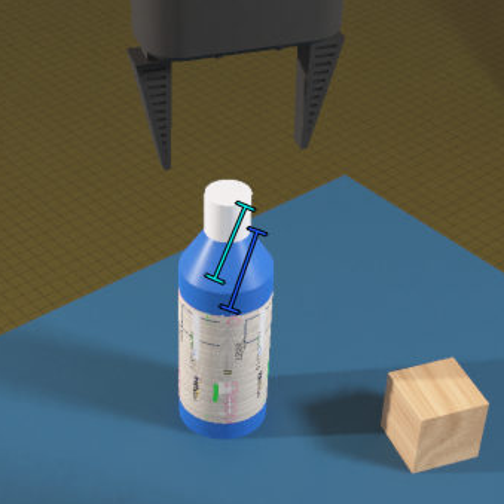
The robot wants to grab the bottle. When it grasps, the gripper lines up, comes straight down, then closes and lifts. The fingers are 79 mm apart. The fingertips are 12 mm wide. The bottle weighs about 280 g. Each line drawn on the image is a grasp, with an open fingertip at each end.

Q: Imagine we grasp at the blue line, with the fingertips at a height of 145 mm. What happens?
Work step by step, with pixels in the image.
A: Open fingertips: [229, 309] and [257, 231]
Way in: a finger hits the bottle at [247, 185].
Answer: A finger hits the bottle on the way in.
